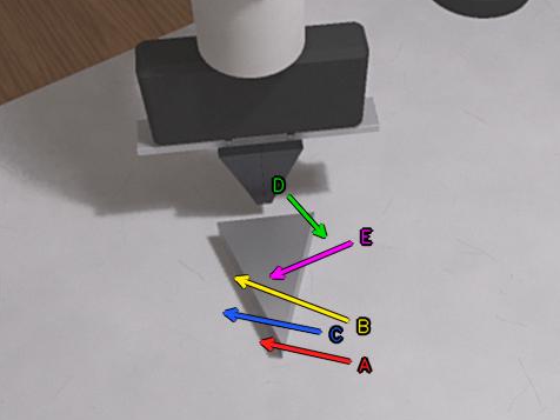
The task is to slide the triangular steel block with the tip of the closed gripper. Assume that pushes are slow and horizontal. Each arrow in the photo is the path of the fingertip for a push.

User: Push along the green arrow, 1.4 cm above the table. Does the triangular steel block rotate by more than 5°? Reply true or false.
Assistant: true
